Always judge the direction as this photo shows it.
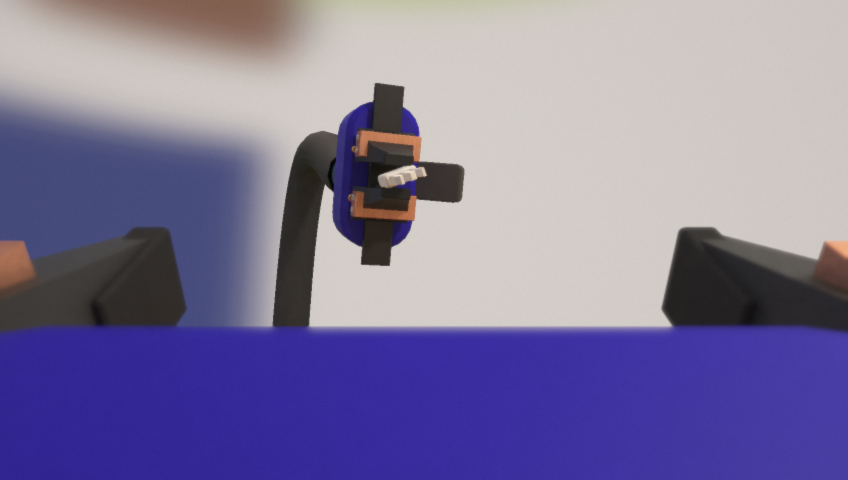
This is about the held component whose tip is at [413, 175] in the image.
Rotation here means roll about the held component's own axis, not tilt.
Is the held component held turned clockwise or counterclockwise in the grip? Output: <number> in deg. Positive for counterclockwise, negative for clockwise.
24
